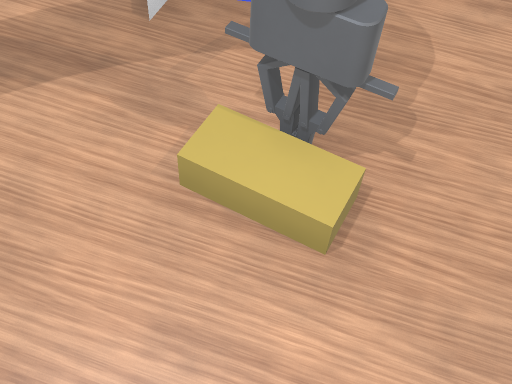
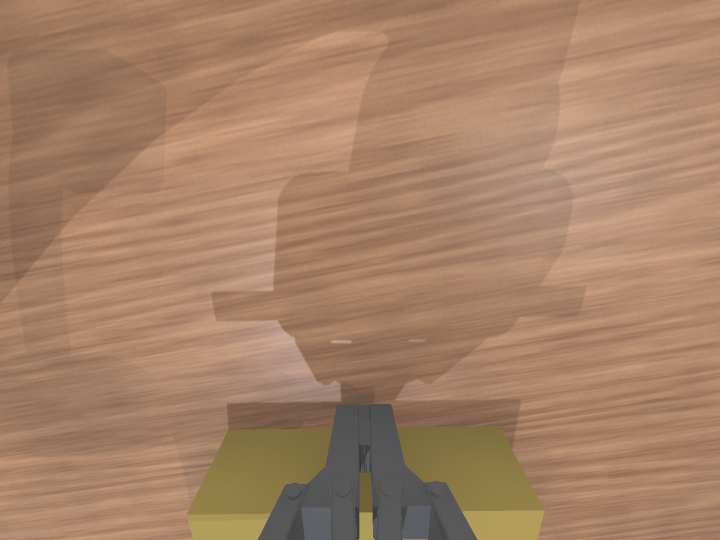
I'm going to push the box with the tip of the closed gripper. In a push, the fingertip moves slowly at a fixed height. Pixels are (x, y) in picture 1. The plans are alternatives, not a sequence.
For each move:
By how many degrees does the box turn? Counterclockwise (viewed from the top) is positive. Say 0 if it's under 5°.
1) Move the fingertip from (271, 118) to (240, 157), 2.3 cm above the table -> 22
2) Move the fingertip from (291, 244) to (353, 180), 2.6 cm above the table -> 41
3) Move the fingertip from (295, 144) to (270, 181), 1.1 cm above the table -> 0
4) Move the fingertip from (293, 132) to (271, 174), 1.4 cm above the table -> 0
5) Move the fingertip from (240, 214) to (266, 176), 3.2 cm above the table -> 0
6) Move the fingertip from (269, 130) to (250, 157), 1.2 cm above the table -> 12
